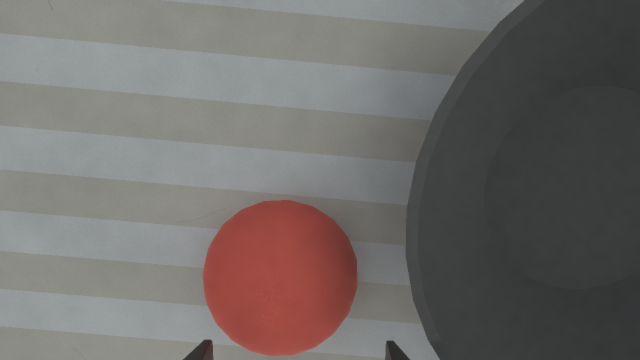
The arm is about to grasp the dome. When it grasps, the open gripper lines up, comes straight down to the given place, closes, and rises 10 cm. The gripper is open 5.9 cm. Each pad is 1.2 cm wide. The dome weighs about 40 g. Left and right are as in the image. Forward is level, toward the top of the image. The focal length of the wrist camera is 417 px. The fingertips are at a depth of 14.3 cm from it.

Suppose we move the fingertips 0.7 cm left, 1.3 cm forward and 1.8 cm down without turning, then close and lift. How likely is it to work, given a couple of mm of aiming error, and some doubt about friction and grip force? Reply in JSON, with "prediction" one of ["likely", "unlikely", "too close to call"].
{"prediction": "too close to call"}

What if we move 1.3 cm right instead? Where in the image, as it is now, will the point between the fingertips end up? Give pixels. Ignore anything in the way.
(337, 353)

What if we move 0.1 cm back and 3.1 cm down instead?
(303, 311)

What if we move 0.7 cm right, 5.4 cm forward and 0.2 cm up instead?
(319, 203)

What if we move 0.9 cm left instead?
(271, 353)

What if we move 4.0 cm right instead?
(415, 353)
